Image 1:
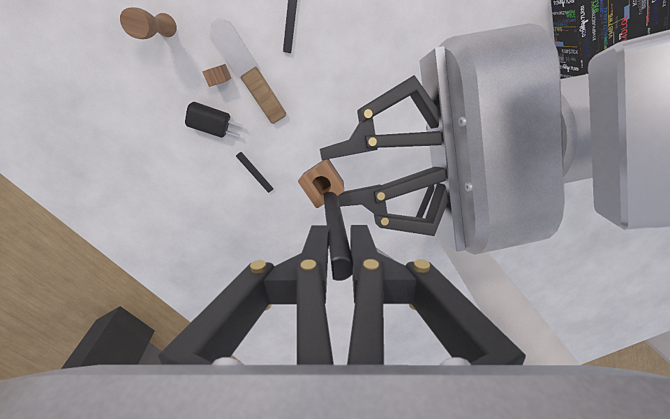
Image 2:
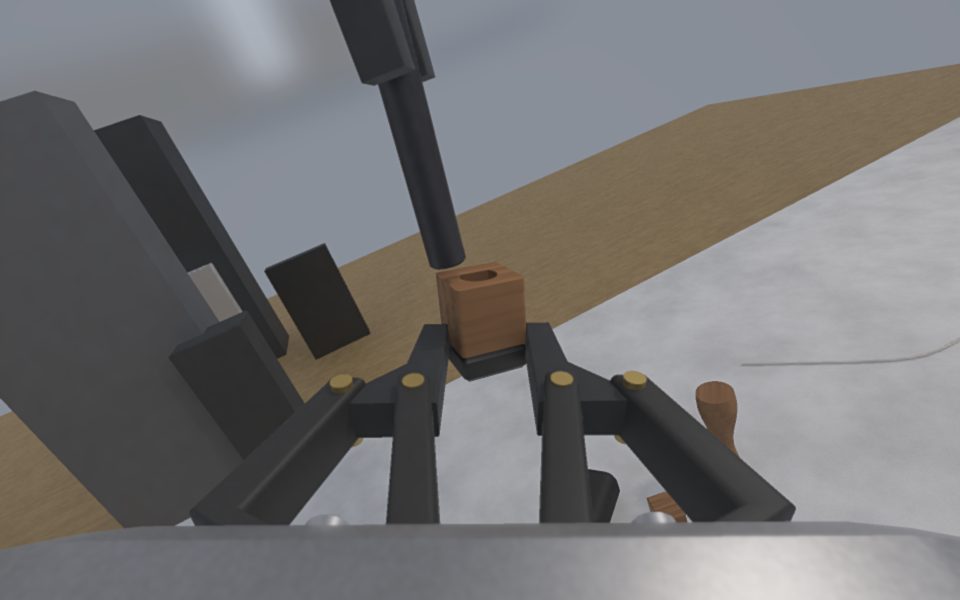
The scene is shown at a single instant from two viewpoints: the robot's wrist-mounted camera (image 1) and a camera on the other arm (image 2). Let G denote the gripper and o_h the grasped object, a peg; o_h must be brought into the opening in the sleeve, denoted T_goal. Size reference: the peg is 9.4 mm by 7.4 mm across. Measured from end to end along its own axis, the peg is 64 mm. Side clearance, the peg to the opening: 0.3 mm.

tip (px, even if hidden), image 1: x=329, y=199
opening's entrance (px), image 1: x=321, y=185
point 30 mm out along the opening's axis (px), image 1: x=317, y=198
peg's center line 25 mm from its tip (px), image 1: x=332, y=219
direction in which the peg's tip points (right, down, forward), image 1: [-0.07, -0.38, 0.92]
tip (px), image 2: x=448, y=263
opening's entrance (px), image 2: x=478, y=275
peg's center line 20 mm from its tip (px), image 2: x=427, y=184
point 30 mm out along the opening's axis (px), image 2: x=469, y=155
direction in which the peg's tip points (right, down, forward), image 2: [0.22, 0.89, 0.40]
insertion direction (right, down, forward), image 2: [0.07, 0.93, 0.35]
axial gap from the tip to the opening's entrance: 4.6 mm
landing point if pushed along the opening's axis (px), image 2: x=450, y=280
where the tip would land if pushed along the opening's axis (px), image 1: x=329, y=197
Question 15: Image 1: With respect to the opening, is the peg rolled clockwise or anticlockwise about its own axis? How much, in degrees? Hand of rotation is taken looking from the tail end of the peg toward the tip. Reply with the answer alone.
29° clockwise
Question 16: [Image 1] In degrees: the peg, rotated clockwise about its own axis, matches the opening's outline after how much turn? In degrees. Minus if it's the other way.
-29
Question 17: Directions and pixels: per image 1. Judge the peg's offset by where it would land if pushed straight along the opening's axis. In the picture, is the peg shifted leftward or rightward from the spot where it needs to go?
It's shifted rightward.
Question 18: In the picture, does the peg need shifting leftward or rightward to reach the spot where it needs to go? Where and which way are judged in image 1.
It needs shifting leftward.
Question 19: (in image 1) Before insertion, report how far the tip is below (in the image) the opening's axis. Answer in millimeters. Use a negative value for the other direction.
6.5
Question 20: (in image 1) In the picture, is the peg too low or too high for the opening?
It's too low in the picture.
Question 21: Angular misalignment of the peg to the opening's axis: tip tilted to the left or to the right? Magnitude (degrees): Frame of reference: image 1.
5° left
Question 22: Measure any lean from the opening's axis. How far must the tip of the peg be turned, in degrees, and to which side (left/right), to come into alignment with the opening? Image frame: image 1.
5 degrees, right
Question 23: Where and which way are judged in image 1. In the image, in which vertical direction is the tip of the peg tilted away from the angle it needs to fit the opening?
Up
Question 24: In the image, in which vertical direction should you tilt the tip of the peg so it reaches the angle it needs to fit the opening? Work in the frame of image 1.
Down
